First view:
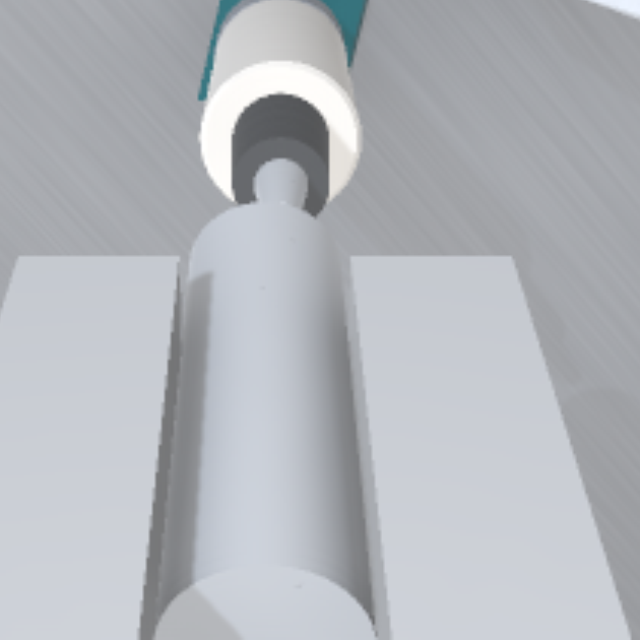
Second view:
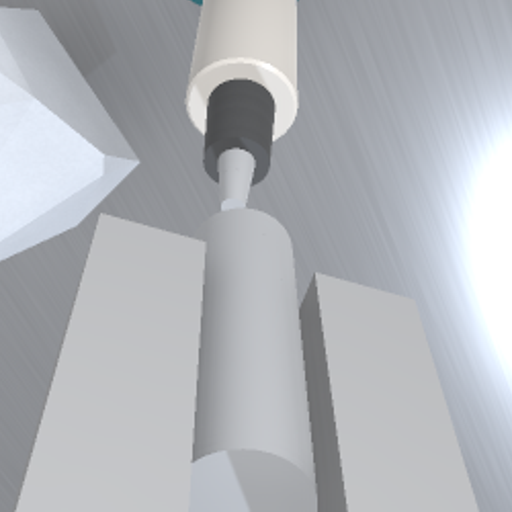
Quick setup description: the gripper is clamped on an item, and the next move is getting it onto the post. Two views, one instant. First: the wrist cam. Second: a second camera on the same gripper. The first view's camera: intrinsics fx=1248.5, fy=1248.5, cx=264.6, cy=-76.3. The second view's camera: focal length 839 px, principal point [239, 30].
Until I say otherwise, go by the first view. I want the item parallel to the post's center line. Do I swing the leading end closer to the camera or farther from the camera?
Farther
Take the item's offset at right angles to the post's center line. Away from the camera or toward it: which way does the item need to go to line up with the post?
toward
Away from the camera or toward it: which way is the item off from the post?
away
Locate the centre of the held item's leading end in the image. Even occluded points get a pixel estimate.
[264, 265]
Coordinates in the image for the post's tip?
[281, 219]
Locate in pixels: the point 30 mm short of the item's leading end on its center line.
[264, 526]
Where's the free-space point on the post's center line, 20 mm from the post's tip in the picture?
[281, 312]
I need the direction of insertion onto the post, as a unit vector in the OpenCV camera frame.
[0.01, -0.15, 0.99]
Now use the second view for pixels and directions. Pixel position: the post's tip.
[232, 207]
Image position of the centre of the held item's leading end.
[241, 250]
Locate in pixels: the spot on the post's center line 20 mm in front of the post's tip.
[223, 319]
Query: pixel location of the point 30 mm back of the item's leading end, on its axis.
[241, 424]
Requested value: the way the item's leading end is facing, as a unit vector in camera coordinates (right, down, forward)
[0.00, -0.35, 0.94]
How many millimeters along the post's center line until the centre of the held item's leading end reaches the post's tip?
9 mm
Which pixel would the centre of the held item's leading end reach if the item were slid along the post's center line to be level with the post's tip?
[244, 205]
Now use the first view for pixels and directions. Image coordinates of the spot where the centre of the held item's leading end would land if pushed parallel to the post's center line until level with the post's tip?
[266, 228]
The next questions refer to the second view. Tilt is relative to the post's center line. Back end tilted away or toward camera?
toward
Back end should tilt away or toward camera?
away
